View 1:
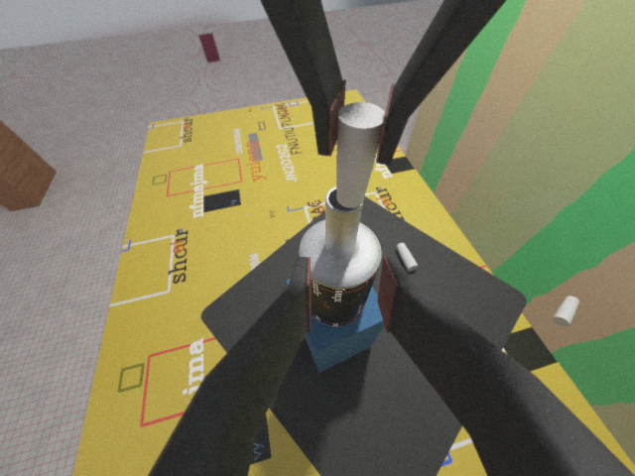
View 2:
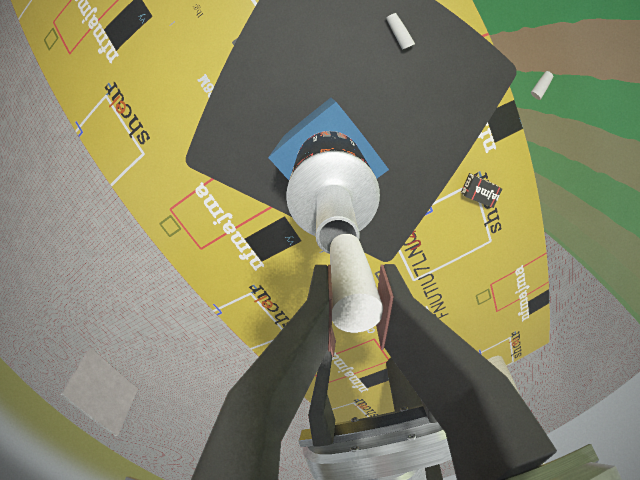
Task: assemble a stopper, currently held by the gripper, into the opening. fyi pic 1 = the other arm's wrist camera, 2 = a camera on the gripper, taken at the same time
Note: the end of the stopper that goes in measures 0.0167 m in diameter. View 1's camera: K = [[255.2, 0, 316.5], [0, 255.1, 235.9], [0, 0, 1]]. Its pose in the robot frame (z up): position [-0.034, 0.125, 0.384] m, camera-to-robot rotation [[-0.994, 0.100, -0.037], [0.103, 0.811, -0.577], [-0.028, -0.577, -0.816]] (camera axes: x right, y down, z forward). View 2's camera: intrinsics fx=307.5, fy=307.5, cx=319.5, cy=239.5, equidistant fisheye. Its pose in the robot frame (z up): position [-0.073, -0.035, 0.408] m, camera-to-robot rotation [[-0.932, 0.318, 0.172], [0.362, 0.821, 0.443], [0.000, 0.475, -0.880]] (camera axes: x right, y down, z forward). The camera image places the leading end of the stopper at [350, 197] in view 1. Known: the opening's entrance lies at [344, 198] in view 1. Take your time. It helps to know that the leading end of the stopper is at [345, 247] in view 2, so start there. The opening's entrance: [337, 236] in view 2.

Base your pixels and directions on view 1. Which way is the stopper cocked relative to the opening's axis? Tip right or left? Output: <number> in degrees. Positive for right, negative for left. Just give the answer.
-1

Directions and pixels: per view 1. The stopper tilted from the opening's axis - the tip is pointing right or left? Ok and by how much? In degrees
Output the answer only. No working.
Left, 1°

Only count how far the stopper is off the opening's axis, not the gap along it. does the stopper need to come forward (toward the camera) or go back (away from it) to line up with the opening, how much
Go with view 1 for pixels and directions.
back, 3.5 mm

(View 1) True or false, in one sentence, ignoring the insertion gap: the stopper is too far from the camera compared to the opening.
False, it is not too far from the camera.

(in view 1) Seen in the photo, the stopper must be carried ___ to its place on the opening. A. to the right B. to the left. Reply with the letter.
B

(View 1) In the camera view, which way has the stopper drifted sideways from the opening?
To the right
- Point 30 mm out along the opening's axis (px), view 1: [348, 151]
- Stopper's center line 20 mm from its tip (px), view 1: [354, 167]
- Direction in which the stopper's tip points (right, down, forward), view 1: [0.01, 0.57, 0.82]
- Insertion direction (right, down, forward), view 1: [0.03, 0.58, 0.82]
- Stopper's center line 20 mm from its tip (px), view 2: [350, 272]
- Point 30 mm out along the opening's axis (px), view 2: [341, 273]
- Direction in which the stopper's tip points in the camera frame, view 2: [-0.02, -0.48, 0.88]
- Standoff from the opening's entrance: 4.4 mm
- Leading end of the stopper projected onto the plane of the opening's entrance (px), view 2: [344, 242]
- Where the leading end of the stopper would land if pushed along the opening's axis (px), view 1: [349, 203]

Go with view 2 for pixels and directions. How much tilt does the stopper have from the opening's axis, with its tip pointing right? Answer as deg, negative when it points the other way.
-1
